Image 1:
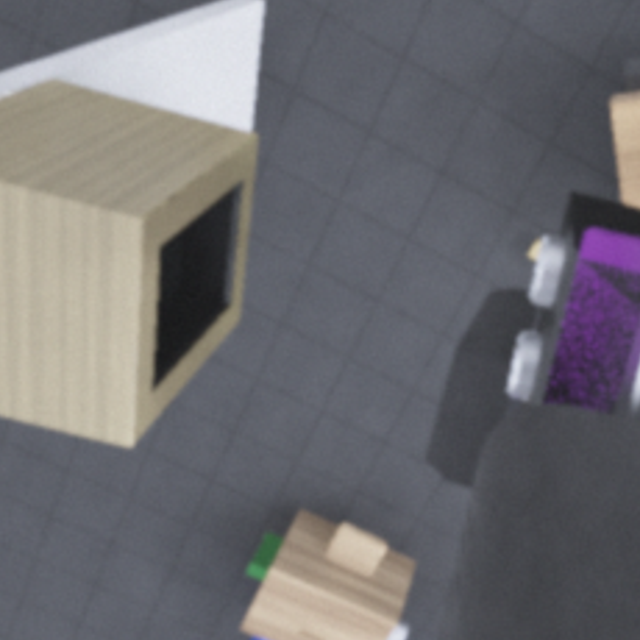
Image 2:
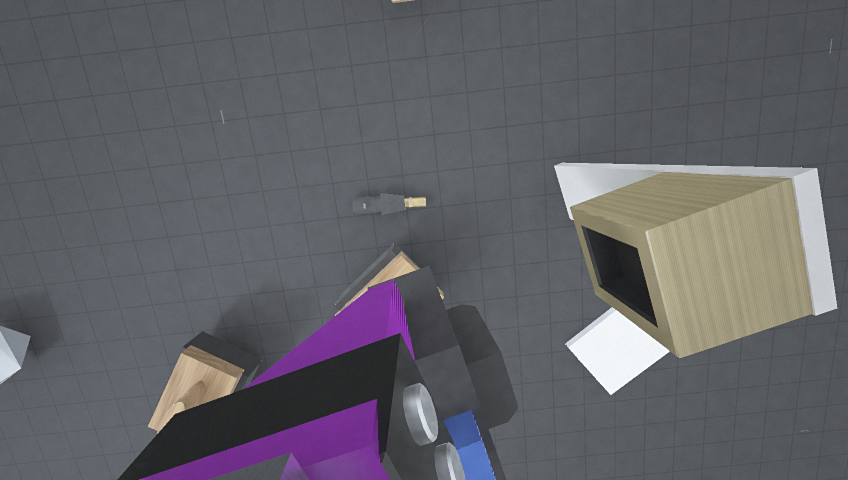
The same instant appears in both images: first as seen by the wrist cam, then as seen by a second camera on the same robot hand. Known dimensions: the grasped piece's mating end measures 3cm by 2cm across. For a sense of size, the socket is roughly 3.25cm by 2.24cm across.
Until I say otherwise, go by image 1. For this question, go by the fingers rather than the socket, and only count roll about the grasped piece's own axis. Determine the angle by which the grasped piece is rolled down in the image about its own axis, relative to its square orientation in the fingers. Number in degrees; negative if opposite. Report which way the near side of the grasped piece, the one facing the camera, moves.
0
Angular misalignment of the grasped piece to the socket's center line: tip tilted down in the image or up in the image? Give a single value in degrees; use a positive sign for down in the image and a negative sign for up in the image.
-4
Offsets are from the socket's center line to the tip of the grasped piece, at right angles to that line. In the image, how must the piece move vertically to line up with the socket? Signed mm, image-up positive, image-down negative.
+3.4 mm
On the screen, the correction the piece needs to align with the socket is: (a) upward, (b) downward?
(a) upward
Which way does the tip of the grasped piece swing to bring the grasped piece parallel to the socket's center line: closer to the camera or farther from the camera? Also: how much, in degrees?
3 degrees closer
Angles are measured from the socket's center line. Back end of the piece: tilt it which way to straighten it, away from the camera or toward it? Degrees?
Away from the camera, 3°
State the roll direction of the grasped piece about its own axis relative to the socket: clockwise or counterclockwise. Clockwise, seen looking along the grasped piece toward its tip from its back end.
Clockwise
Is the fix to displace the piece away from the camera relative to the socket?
Yes
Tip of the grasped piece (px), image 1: [459, 369]
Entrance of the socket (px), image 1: [200, 279]
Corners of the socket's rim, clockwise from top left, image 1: [162, 250], [241, 185], [230, 302], [154, 385]
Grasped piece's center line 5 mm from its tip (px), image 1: [491, 380]
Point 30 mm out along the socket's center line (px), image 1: [382, 327]
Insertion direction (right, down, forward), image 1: [-0.97, -0.25, -0.07]
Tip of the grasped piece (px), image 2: [494, 352]
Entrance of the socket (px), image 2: [614, 270]
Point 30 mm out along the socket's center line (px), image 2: [524, 302]
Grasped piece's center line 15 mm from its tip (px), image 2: [445, 369]
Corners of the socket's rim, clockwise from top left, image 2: [582, 228], [636, 250], [655, 323], [599, 284]
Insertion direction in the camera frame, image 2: [0.93, -0.35, -0.07]
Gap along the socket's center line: 44.4 mm
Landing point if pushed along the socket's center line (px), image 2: [646, 299]
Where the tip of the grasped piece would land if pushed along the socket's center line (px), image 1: [163, 292]
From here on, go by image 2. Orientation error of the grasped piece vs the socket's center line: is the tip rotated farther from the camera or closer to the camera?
Farther
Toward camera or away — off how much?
11.2 mm toward the camera.
